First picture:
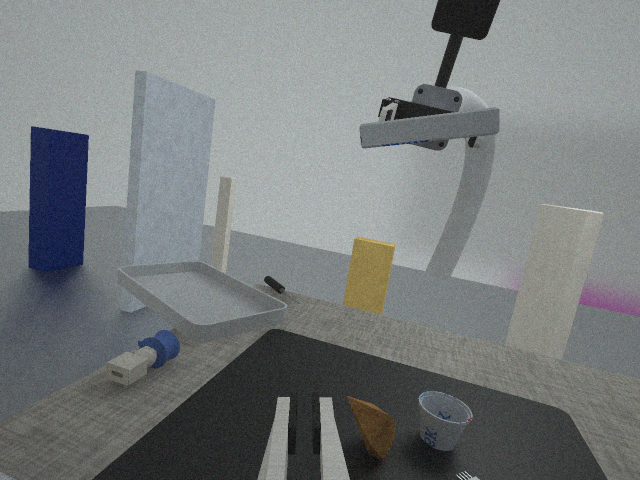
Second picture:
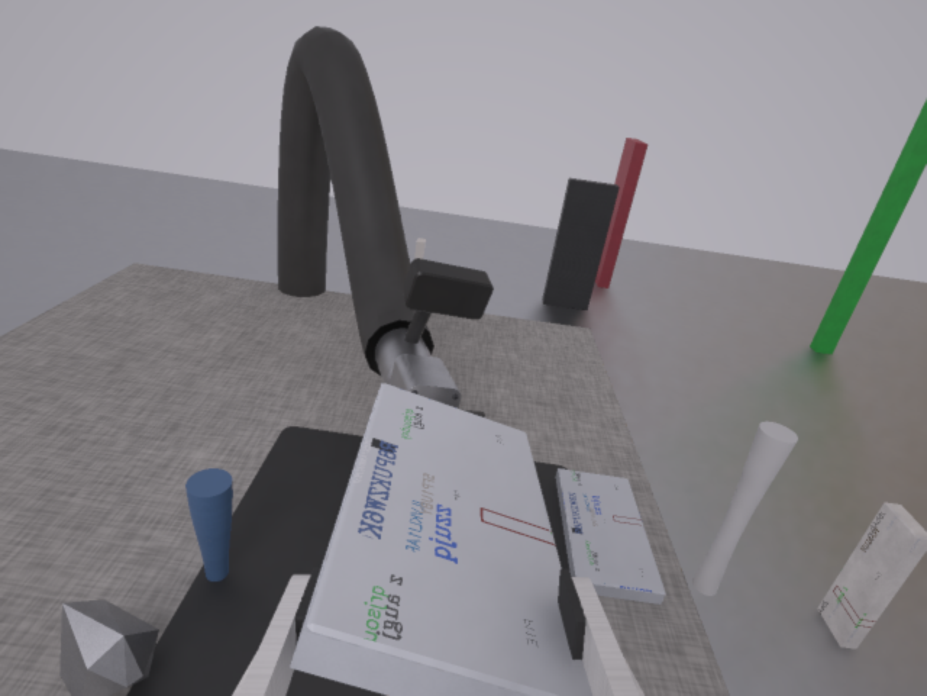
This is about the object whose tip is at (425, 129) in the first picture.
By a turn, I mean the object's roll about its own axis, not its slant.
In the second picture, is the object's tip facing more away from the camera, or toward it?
Away

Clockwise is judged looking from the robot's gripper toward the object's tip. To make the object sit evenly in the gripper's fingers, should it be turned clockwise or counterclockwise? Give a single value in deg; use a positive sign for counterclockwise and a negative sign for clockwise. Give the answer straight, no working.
20

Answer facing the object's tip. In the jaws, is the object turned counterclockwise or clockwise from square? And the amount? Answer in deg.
20° counterclockwise
